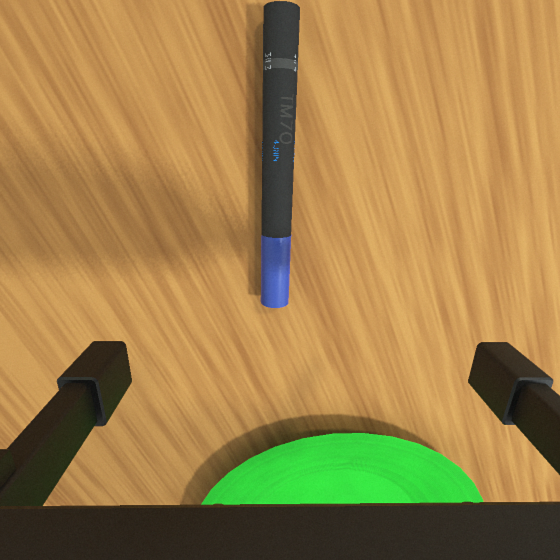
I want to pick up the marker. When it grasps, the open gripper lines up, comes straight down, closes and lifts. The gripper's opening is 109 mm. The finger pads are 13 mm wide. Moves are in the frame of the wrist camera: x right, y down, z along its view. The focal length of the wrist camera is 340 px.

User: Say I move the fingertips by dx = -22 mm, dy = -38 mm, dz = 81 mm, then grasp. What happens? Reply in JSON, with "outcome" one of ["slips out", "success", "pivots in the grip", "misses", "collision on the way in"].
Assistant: {"outcome": "success"}

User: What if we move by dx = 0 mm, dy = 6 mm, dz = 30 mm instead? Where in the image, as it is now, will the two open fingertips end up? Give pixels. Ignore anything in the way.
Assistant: (163, 358) and (429, 358)

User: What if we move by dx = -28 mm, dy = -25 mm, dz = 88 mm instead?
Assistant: (149, 281) and (338, 282)

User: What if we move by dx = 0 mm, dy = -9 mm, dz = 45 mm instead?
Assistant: (174, 317) and (415, 318)

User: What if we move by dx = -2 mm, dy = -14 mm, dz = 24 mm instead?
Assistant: (151, 311) and (431, 313)
